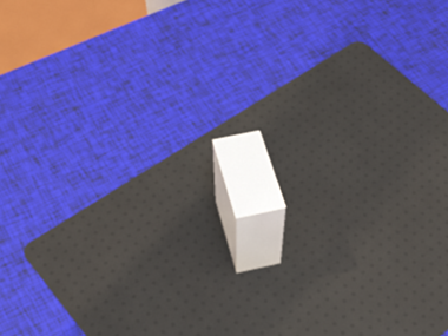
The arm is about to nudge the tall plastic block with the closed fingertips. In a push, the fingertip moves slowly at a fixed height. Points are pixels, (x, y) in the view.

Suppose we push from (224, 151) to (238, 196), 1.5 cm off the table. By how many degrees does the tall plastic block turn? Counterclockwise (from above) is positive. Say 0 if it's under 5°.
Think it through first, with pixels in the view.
In the view, it goes mostly down.
The center of mass is at (247, 203). Projected to the push's height, it's at (247, 220).
The push's line passes through the center of mass.
Pushing down, through the center of mass, slides it with almost no turn.
Answer: 0
